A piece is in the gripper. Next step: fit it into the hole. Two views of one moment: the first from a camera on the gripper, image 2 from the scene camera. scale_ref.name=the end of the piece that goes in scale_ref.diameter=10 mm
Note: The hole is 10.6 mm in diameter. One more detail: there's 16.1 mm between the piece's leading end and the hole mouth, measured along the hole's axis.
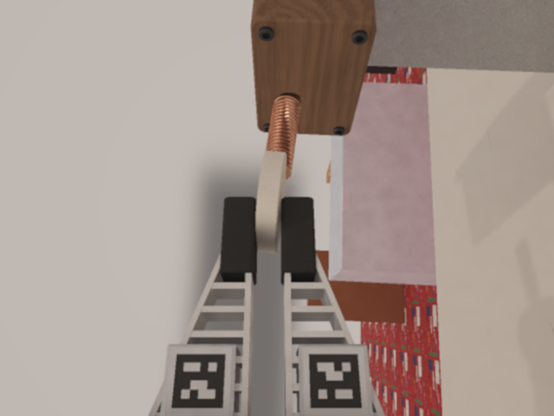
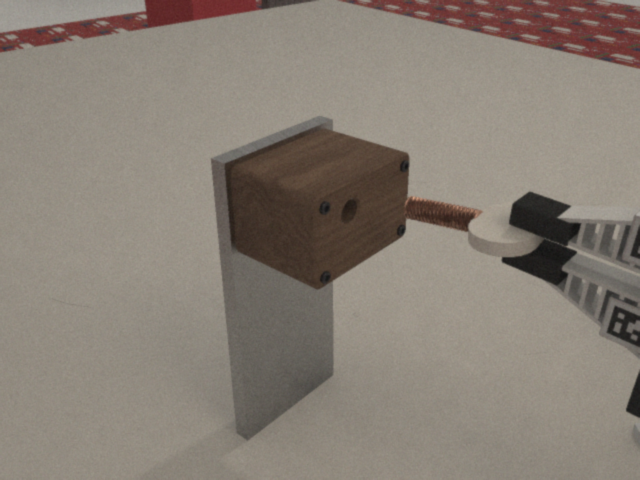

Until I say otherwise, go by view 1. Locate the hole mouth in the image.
(289, 102)
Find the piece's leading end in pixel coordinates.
(287, 104)
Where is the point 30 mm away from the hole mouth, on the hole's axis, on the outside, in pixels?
(286, 163)
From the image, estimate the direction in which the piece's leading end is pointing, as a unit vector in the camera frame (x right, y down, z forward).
[0.12, -0.84, 0.52]
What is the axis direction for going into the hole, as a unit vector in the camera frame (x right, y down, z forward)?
[0.05, -0.90, 0.44]
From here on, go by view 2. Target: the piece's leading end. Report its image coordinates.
(408, 207)
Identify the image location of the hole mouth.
(351, 212)
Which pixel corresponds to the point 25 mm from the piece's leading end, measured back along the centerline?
(464, 219)
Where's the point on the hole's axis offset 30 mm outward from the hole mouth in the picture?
(411, 235)
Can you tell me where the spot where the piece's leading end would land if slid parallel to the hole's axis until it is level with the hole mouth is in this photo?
(377, 196)
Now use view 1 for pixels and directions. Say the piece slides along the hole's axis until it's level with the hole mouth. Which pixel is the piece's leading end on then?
(288, 71)
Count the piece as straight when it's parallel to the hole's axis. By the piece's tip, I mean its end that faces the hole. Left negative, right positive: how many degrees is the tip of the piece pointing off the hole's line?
4°
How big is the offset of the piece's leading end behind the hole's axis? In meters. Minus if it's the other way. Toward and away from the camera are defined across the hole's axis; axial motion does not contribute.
-0.0182
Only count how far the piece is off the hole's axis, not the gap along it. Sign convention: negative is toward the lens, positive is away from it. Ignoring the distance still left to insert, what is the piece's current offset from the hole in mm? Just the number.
-18.2
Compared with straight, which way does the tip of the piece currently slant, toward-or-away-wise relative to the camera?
Away from the camera
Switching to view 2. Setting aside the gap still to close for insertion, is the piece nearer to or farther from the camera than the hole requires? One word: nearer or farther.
farther
